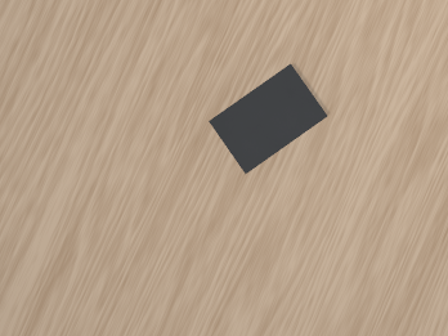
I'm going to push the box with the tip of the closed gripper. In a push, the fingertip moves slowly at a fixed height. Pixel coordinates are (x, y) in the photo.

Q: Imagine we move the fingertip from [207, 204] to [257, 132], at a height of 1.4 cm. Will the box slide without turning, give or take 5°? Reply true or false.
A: true
